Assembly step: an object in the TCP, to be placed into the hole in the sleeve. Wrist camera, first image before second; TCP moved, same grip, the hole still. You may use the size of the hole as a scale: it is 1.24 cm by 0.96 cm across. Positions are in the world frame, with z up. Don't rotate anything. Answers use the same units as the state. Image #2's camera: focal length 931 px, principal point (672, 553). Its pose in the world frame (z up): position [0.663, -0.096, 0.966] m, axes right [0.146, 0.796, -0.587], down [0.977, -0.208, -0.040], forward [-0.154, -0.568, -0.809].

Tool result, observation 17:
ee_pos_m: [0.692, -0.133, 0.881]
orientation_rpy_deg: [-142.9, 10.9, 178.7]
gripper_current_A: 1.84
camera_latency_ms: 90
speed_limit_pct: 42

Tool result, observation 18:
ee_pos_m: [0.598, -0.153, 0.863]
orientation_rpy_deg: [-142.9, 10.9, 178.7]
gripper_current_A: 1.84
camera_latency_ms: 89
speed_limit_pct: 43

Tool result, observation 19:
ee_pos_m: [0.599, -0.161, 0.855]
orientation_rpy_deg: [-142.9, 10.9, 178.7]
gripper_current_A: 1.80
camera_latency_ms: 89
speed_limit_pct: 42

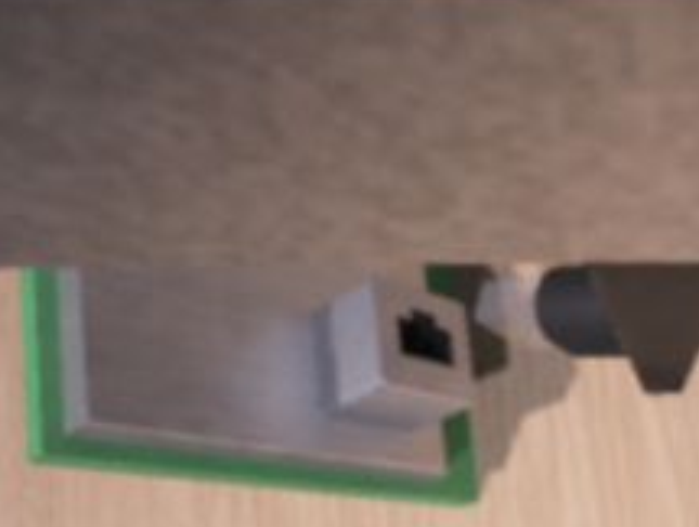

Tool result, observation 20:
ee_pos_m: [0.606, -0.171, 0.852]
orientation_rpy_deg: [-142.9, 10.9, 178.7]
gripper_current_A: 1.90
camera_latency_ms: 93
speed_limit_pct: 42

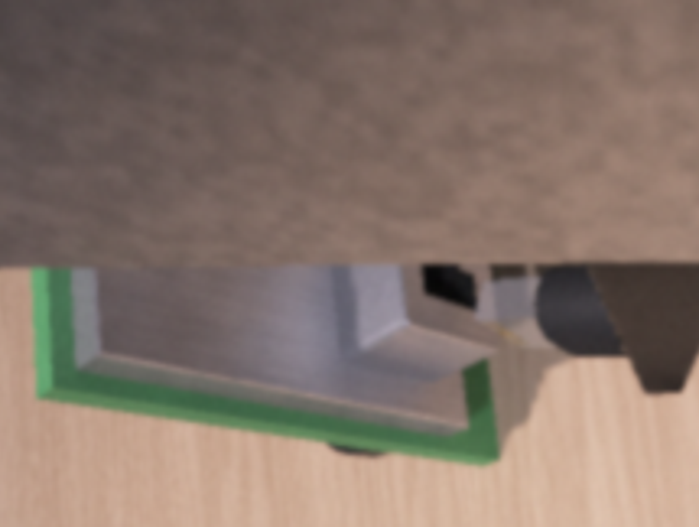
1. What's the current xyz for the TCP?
[0.606, -0.171, 0.852]
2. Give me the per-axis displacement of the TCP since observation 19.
[0.007, -0.010, -0.003]
